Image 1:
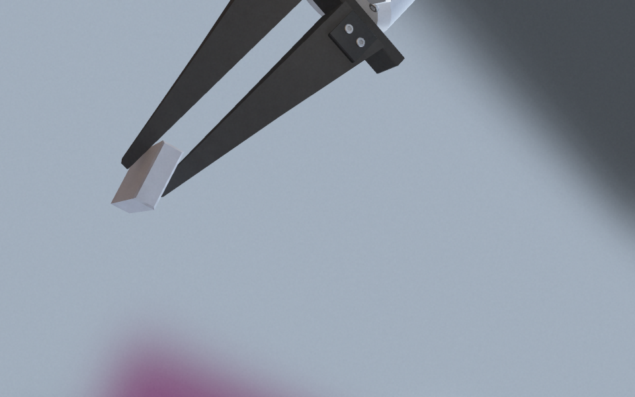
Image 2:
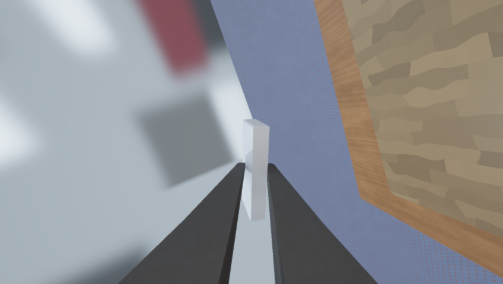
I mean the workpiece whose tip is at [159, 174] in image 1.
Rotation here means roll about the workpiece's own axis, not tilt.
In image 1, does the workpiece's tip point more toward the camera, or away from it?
Toward
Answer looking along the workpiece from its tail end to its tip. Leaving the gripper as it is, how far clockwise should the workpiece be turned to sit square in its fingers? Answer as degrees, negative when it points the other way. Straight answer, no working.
-17
